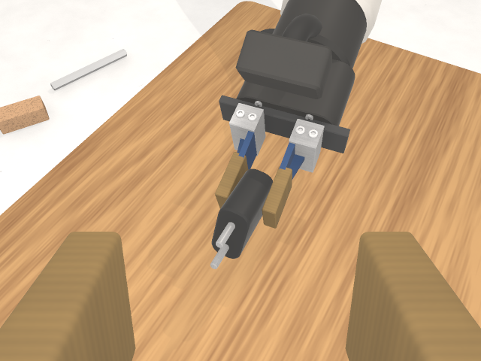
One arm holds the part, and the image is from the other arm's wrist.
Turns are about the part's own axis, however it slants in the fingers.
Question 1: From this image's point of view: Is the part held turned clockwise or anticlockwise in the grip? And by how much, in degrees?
clockwise, 8 degrees

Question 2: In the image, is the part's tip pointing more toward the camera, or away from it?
toward

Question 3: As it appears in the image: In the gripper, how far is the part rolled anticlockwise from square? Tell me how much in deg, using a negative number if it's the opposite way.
-8
